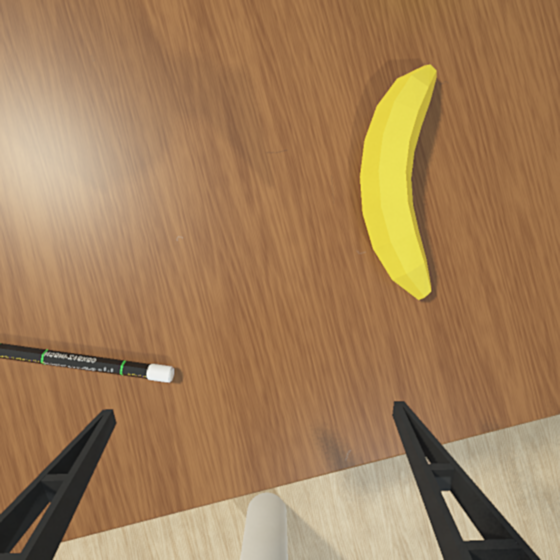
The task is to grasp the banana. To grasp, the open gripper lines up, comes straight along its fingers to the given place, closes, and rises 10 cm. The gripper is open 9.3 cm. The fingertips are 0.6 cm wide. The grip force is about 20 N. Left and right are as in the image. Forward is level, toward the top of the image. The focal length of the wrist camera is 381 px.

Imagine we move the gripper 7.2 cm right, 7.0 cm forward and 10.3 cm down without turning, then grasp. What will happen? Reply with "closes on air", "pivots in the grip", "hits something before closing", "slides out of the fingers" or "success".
success

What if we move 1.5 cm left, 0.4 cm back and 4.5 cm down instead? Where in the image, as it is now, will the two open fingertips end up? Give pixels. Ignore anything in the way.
(125, 390) and (330, 384)

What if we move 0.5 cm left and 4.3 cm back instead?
(100, 545) and (379, 537)

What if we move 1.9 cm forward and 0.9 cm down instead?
(126, 354) and (385, 347)

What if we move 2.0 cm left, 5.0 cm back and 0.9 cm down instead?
(68, 546) and (328, 538)

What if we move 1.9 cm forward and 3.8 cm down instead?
(153, 342) and (366, 336)

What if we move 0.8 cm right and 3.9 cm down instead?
(172, 385) and (385, 379)

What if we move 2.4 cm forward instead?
(114, 345) and (391, 337)
